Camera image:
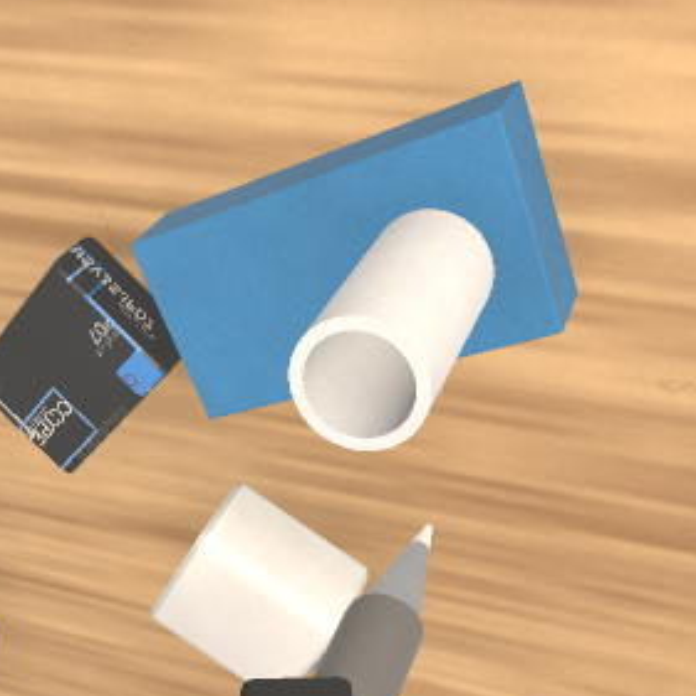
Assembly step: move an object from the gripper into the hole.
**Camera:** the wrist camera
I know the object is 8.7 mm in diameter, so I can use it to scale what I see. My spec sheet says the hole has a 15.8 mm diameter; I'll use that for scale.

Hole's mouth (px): (358, 386)
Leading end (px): (428, 527)
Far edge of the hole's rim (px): (336, 430)
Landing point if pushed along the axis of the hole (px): (468, 439)
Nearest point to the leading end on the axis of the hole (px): (306, 467)

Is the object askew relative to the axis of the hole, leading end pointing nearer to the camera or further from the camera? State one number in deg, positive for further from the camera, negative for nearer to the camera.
0.0
